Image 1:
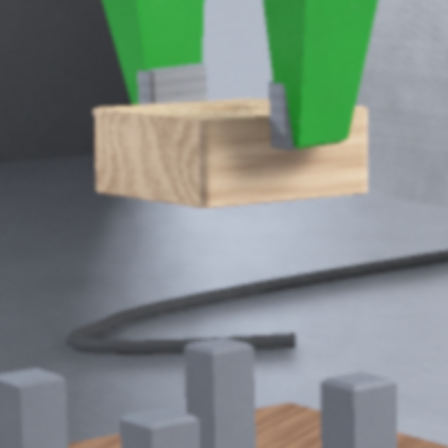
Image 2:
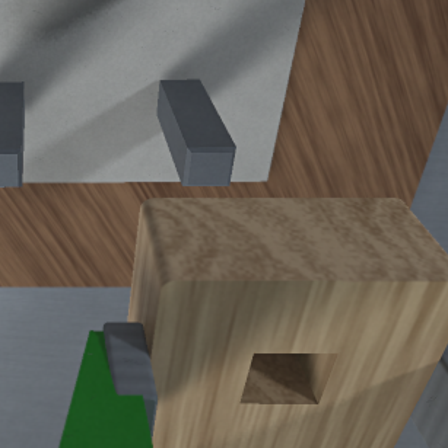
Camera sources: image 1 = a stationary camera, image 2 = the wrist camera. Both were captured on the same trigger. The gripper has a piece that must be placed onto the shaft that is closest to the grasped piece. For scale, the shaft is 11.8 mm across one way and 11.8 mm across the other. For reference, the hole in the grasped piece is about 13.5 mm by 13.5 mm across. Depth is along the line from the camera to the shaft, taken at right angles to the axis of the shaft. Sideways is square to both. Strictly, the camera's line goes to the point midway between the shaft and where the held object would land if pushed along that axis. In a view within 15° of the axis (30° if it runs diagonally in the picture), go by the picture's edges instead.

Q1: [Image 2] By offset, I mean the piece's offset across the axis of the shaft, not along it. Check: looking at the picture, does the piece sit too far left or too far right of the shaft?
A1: Too far left
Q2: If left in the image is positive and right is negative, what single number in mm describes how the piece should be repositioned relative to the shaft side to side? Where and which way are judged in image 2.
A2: -2 mm
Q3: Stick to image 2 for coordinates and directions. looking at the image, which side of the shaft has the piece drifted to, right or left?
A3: left
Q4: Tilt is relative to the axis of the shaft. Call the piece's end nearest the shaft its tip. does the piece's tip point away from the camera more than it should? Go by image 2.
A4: no
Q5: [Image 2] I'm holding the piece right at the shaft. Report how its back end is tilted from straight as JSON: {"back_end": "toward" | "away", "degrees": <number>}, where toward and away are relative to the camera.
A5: {"back_end": "away", "degrees": 2}
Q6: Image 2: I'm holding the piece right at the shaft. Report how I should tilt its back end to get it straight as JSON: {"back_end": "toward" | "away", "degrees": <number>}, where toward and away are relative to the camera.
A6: {"back_end": "toward", "degrees": 2}
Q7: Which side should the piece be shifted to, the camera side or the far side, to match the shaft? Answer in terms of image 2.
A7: The camera side, 3 mm.
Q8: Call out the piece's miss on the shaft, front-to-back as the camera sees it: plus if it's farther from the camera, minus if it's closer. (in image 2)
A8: +3 mm
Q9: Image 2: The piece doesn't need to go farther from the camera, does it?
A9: No, it doesn't.
